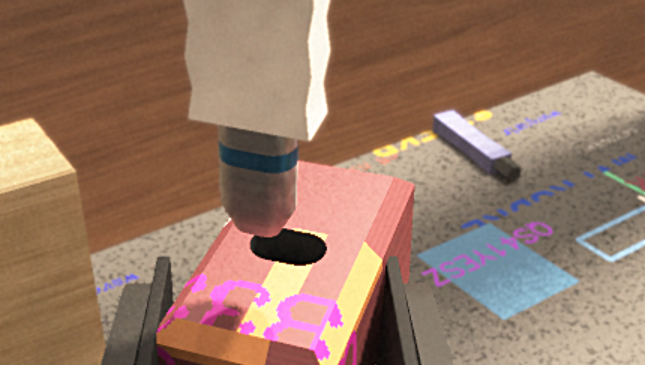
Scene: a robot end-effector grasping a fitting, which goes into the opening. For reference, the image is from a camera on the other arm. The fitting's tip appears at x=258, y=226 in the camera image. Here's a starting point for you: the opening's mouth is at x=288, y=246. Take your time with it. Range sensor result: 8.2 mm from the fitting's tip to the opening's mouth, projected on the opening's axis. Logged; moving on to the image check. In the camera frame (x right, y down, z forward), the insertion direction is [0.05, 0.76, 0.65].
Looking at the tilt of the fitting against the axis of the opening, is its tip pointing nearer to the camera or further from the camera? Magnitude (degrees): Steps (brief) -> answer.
Tip at x=258, y=226
20 mm back along its center line: x=257, y=65
If it were straight, that would be at x=246, y=68
The difference has a component of 2.5 px further from the camera
At about 4.9 px/mm, that's 2.5 / 4.9 = 0.5 mm
Its rear end leans asin(0.5 / 20) = 1° that way, so its tip points nearer to the camera
Final answer: 1 degree nearer
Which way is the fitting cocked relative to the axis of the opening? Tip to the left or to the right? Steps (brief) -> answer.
Tip at x=258, y=226
20 mm back along its center line: x=257, y=65
If it were straight, that would be at x=246, y=68
The difference has a component of 11.8 px to the right
At about 10.07 px/mm, that's 11.8 / 10.07 = 1.2 mm
Its rear end leans asin(1.2 / 20) = 3° that way, so its tip points to the left
Final answer: Left
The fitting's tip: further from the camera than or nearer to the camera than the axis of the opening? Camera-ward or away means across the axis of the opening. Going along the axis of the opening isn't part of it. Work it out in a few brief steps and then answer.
Tip at x=258, y=226, opening at x=288, y=246
Gap along the axis ≈ 8.2 mm
Pushed straight in, it lands at x=262, y=280
Its miss has a component of 32.8 px nearer to the camera
Scale that way ≈ 5.35 px/mm
Offset = 32.8 / 5.35 = 6.1 mm
Final answer: Nearer
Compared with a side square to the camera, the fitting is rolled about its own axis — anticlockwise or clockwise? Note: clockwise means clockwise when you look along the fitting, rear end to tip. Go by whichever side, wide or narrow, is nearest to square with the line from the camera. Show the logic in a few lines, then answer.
Across its tip, its midline runs from x=236, y=222 to x=280, y=231
Square to the camera, that would run from x=235, y=226 to x=281, y=226
So it's rolled about 20° clockwise
Final answer: Clockwise
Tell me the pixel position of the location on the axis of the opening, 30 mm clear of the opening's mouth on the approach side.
x=276, y=21
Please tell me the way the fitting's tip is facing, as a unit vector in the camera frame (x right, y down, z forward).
[-0.01, 0.78, 0.63]
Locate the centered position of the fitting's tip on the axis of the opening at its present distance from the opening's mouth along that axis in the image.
x=285, y=192
